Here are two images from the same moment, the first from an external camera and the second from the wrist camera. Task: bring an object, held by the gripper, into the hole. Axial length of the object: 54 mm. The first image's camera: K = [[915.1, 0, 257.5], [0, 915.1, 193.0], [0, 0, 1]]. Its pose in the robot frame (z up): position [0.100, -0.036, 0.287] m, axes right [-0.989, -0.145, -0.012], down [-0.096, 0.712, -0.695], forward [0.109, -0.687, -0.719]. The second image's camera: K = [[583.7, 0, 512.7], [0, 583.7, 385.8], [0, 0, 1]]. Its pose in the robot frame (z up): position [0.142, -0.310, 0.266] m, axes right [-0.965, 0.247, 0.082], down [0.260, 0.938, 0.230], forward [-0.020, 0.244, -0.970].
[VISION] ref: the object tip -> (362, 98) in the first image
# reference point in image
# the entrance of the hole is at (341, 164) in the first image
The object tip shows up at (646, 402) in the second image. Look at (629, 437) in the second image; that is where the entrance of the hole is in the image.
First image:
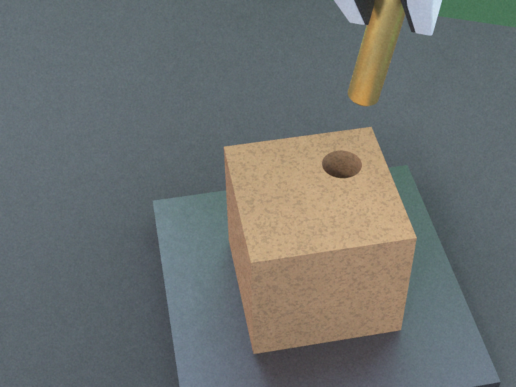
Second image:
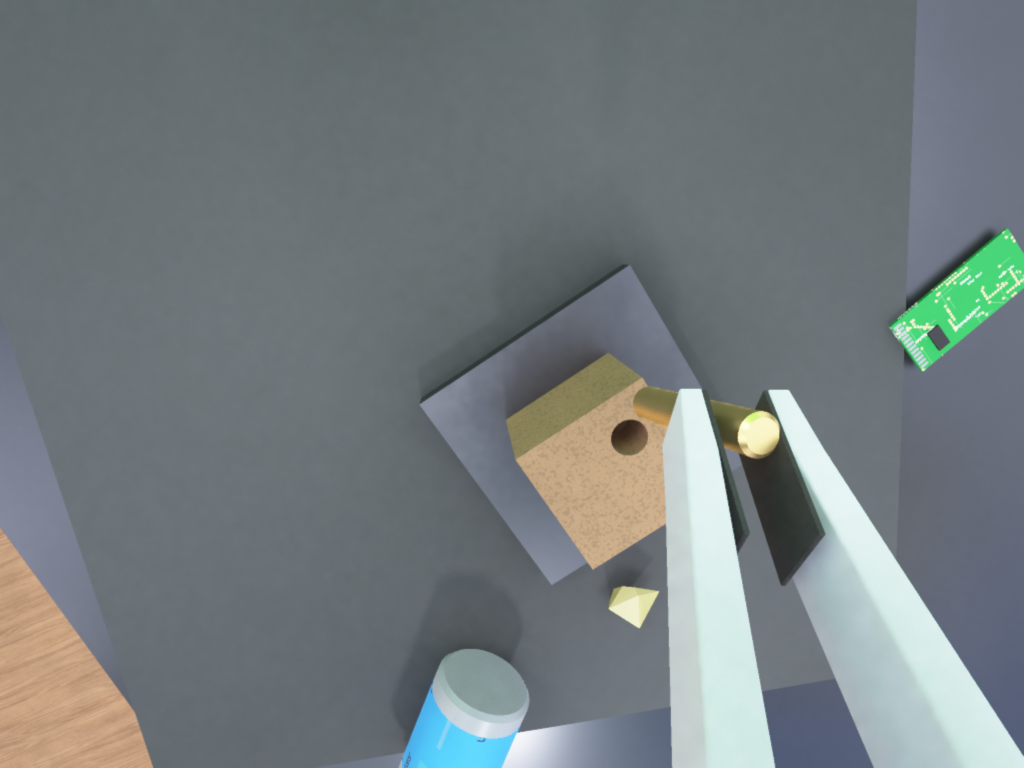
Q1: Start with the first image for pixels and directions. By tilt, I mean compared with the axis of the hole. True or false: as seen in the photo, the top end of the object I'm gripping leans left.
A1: False
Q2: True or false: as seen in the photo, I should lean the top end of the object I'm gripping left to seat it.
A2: True
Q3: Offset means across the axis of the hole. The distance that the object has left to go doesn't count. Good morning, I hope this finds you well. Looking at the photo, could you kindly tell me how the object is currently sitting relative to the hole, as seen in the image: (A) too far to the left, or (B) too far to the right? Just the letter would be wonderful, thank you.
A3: B
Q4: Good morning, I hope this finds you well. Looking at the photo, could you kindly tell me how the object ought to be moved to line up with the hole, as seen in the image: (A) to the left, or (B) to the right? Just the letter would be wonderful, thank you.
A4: A
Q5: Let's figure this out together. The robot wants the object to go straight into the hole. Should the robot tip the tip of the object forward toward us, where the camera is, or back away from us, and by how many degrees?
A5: Back away from us, 5 degrees.
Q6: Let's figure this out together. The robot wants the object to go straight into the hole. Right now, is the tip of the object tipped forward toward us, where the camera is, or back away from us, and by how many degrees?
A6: Forward toward us, 5 degrees.
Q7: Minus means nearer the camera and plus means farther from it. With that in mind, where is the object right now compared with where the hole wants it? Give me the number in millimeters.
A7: +15 mm
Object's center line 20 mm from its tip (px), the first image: (378, 44)
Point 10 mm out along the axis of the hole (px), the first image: (343, 140)
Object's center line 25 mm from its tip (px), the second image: (690, 415)
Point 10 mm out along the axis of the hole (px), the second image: (638, 448)
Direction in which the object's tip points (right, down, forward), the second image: [-0.22, -0.10, 0.97]
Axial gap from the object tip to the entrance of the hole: 14 mm
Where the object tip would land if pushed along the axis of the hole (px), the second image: (633, 390)
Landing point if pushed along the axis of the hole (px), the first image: (359, 133)
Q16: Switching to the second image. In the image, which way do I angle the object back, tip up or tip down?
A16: Tip up
